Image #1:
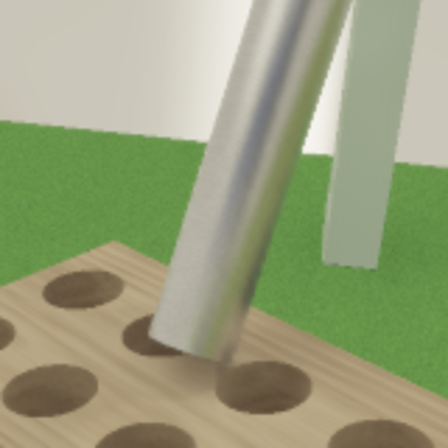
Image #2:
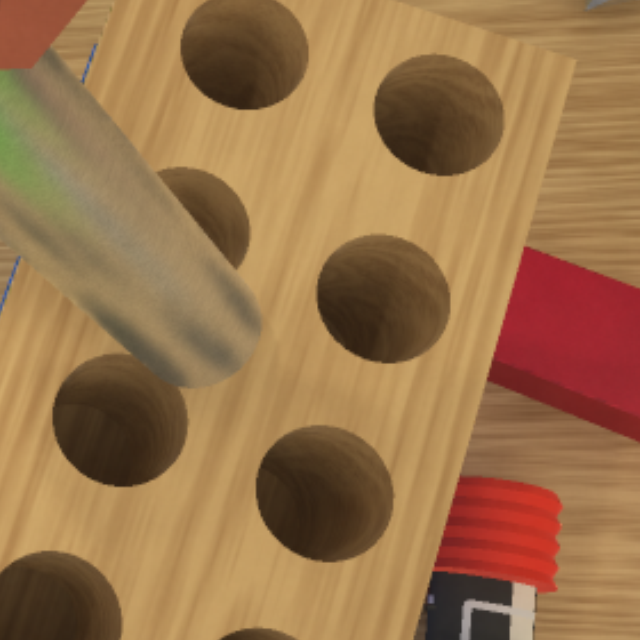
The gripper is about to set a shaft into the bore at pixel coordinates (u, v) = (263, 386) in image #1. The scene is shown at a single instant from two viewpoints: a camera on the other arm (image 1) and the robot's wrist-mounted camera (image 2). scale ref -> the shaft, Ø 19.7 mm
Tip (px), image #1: x=190, y=347
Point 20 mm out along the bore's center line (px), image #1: x=261, y=305
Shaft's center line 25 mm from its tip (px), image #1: x=226, y=238
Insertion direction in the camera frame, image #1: [0.05, 0.80, 0.59]
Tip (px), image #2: x=198, y=327
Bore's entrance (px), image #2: x=184, y=229
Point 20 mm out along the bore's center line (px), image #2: x=214, y=188
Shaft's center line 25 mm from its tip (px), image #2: x=142, y=269
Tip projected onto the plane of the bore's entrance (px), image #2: x=189, y=335
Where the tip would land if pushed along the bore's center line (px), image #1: x=192, y=369
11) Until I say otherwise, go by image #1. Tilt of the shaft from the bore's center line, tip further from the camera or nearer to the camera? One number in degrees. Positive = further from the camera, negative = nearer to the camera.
-24
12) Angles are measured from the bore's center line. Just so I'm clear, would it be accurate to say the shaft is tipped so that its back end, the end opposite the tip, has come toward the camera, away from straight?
No
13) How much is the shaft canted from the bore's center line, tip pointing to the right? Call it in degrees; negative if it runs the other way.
-21
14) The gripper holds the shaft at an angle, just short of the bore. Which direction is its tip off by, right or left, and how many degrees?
Left, 21 degrees
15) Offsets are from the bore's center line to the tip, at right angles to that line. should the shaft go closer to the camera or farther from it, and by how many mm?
closer to the camera, 9 mm
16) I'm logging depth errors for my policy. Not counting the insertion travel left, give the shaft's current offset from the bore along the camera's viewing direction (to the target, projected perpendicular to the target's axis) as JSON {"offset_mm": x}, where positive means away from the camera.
{"offset_mm": 9}
